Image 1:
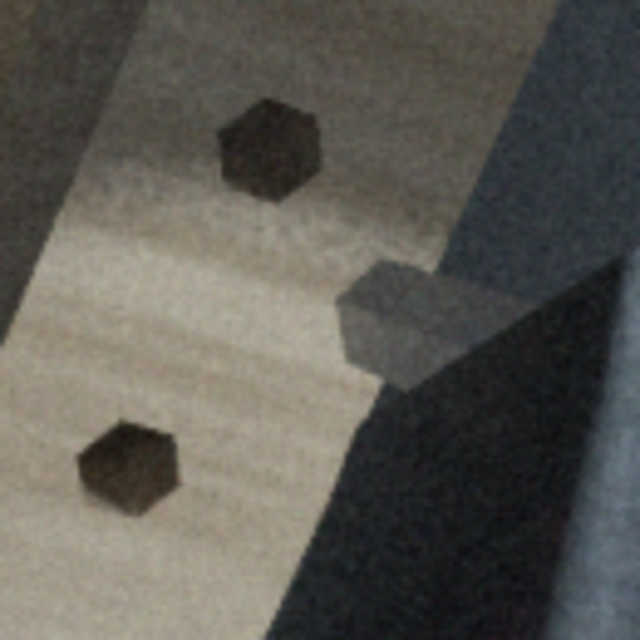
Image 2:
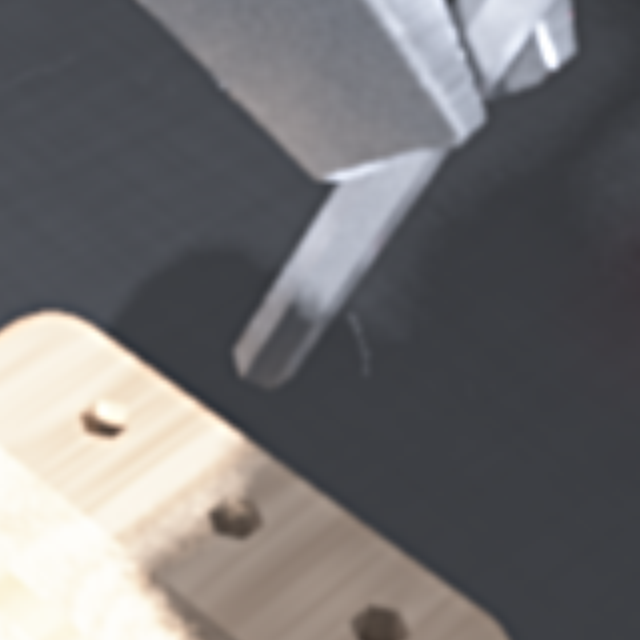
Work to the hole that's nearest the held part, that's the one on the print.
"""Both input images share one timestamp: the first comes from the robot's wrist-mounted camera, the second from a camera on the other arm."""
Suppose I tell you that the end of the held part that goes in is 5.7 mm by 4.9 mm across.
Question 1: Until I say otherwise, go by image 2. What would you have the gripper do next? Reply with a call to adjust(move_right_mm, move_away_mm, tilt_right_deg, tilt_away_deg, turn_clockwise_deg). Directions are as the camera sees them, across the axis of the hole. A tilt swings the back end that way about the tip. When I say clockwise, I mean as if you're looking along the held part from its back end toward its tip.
adjust(-0.2, 0.6, -17, 5, -1)
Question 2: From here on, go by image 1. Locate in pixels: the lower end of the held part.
(391, 319)
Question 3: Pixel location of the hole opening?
(270, 151)
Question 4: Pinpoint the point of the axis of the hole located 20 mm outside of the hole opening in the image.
(366, 304)
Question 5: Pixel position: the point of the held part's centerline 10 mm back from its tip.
(457, 344)
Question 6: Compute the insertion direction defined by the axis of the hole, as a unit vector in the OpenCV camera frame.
[-0.33, -0.39, 0.86]
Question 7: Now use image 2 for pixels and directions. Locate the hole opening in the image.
(235, 518)
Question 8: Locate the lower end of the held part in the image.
(260, 366)
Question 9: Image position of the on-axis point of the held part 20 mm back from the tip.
(357, 220)
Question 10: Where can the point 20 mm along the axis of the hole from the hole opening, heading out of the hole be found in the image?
(256, 380)
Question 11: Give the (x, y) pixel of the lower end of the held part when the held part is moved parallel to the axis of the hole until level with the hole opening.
(236, 522)
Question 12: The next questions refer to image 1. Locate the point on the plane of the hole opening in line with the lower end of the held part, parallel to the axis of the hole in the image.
(280, 145)
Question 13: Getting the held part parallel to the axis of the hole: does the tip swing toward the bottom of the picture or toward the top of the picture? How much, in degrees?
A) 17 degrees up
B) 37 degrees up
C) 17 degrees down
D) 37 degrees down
A
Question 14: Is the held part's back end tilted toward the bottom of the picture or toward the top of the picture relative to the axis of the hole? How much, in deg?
Up, 17 degrees
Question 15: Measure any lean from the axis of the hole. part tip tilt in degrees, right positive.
-2
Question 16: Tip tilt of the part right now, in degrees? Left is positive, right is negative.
+2°
